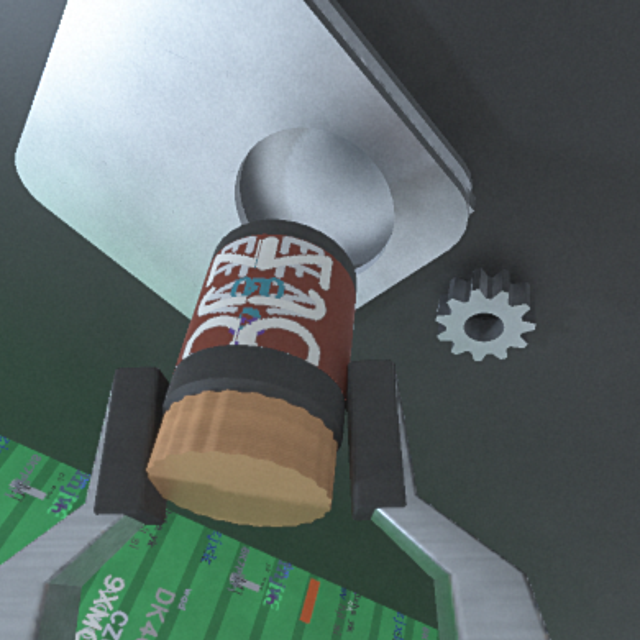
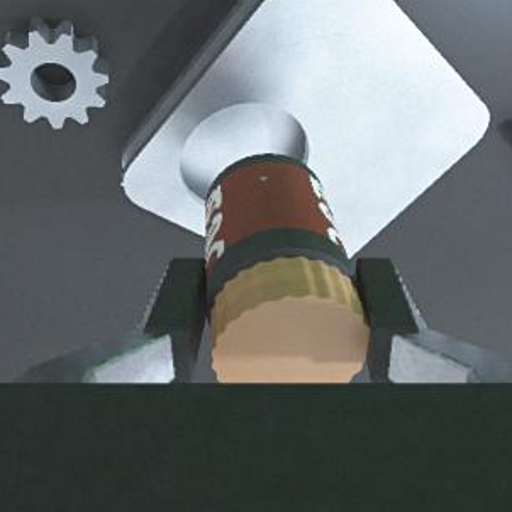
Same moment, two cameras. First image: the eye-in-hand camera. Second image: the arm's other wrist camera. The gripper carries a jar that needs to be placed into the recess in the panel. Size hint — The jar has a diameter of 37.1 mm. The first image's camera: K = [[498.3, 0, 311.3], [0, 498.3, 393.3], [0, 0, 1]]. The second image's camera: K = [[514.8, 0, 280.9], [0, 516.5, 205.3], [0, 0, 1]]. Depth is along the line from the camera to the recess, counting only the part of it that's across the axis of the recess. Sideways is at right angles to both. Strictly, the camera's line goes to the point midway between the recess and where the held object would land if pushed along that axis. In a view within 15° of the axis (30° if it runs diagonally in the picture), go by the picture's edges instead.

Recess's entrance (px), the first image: (312, 213)
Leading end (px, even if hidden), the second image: (264, 202)
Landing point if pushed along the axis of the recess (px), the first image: (312, 221)
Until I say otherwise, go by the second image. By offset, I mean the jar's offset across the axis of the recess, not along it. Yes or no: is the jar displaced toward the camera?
Yes
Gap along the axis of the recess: 26 mm
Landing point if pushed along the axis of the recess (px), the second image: (246, 157)
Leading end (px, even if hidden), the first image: (285, 275)
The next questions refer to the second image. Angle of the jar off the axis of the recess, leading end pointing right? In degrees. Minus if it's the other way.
6.6
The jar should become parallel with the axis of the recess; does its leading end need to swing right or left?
Left
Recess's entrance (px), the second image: (246, 162)
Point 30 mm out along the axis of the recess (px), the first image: (280, 277)
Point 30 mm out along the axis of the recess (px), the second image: (267, 216)
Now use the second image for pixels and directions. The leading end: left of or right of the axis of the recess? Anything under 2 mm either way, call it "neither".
neither
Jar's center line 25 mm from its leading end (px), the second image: (274, 253)
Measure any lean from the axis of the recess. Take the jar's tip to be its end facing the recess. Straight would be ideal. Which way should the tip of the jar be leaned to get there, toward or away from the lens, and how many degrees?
Toward the lens, 7.9°
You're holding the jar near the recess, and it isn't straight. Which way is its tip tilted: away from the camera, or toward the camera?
away
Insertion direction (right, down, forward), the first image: [0.27, -0.75, 0.61]
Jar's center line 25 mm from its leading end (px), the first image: (269, 351)
